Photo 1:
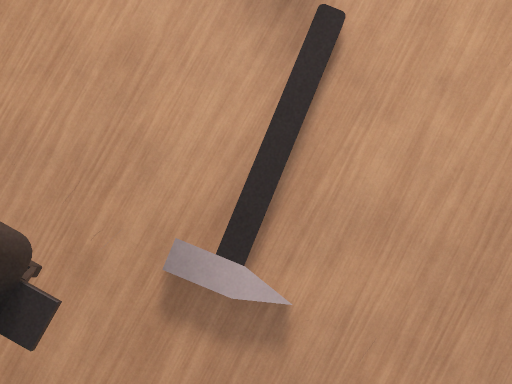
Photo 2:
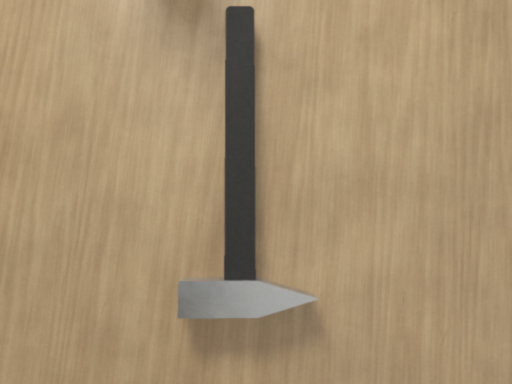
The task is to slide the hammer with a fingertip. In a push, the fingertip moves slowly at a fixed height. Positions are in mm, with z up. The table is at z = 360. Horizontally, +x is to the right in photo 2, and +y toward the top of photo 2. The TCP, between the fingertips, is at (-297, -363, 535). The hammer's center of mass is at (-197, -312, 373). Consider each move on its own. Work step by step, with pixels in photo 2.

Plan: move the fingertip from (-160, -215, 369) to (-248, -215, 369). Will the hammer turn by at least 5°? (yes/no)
Center of mass: (236, 276)
Path: (282, 156) to (176, 156)
Looking along the push, its line passes 97 mm right of the center of mass.
Pushing on the right turns it counterclockwise.
Answer: yes

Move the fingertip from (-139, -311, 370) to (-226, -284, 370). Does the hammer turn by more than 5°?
Center of mass: (236, 276)
Path: (310, 274) to (200, 240)
Looking along the push, its line passes 18 mm right of the center of mass.
Pushing on the right turns it counterclockwise.
Answer: Yes.

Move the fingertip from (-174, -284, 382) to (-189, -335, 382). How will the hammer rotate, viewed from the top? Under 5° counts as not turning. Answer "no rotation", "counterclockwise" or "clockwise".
Center of mass: (236, 276)
Path: (266, 241) to (246, 309)
Looking along the push, its line passes 14 mm left of the center of mass.
Pushing on the left turns it clockwise.
Answer: clockwise

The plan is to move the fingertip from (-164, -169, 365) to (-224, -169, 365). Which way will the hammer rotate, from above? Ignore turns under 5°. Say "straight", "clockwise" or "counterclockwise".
Center of mass: (236, 276)
Path: (276, 103) to (206, 103)
Looking along the push, its line passes 143 mm right of the center of mass.
Pushing on the right turns it counterclockwise.
Answer: counterclockwise

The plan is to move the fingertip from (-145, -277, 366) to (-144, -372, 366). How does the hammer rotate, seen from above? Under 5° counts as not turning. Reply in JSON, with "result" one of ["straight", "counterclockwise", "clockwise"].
Center of mass: (236, 276)
Path: (301, 231) to (303, 353)
Looking along the push, its line passes 53 mm left of the center of mass.
Pushing on the left turns it clockwise.
Answer: {"result": "clockwise"}

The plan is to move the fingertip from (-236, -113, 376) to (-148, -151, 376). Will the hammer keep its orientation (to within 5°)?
Center of mass: (236, 276)
Path: (192, 35) to (296, 79)
Looking along the push, its line passes 167 mm left of the center of mass.
Pushing on the left turns it clockwise.
Answer: No.
